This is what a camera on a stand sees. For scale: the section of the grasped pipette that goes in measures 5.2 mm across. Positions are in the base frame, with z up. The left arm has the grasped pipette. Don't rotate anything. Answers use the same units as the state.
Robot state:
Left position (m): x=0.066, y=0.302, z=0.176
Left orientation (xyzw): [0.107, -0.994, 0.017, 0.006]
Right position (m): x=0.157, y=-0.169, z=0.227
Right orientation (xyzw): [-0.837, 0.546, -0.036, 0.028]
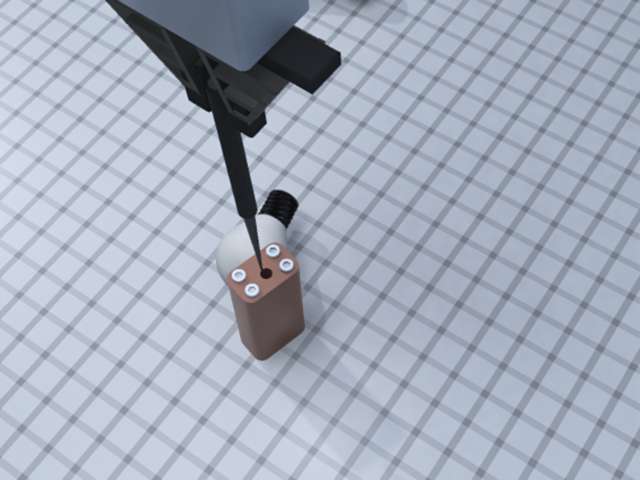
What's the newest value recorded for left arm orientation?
[0.107, -0.994, 0.017, 0.006]
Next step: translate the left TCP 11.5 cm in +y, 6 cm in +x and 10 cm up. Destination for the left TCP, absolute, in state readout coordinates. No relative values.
x=0.126, y=0.417, z=0.276
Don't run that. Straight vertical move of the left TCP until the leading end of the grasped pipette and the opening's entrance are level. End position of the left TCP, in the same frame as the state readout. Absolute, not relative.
x=0.066, y=0.302, z=0.169
